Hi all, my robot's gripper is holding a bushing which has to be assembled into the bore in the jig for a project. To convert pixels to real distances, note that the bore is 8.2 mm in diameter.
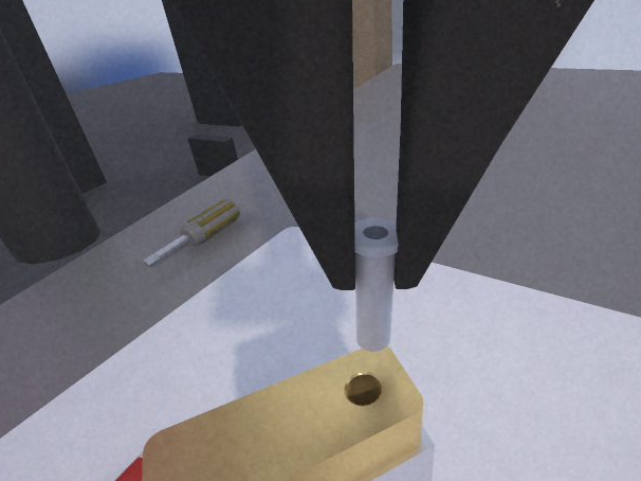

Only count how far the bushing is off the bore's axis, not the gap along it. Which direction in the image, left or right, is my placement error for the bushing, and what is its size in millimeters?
Right, 3.1 mm
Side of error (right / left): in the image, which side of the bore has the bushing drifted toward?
Right
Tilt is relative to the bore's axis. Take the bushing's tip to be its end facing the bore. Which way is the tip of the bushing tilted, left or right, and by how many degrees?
Left, 3 degrees
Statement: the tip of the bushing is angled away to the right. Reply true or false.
false
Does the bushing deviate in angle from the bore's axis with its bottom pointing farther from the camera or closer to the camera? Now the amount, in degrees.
0 degrees
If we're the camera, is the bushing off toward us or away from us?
away from us
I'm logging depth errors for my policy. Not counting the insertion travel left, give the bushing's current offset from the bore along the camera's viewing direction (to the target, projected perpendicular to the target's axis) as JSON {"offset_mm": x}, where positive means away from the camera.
{"offset_mm": 6.1}
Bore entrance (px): [363, 388]
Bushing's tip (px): [373, 338]
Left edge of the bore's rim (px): [346, 390]
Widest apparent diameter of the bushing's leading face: 34 px
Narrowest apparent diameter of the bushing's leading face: 26 px
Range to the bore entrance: 9.4 cm
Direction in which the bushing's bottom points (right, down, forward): [-0.05, 0.84, 0.54]
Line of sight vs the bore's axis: 36 degrees
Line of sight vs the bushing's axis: 43 degrees
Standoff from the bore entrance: 9.6 mm
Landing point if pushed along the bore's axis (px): [375, 365]
